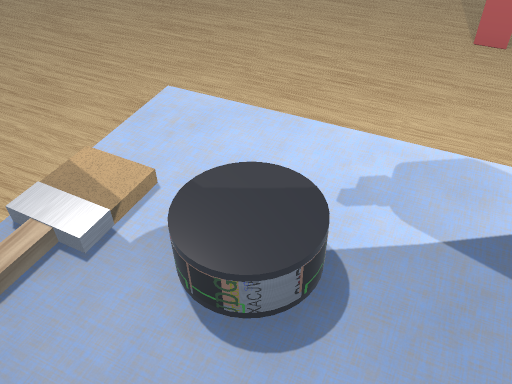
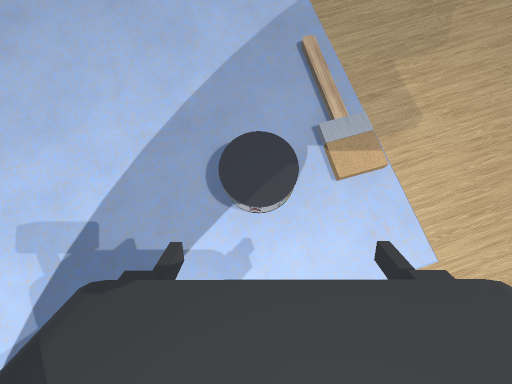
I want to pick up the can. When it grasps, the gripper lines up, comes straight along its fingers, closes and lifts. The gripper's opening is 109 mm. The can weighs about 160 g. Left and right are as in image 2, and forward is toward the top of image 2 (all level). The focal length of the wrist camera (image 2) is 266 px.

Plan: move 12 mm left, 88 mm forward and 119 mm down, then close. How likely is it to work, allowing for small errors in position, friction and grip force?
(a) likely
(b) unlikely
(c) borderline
a

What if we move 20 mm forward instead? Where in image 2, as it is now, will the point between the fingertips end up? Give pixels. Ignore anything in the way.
[277, 216]

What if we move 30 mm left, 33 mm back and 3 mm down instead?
[225, 311]

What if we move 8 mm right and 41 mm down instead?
[286, 253]
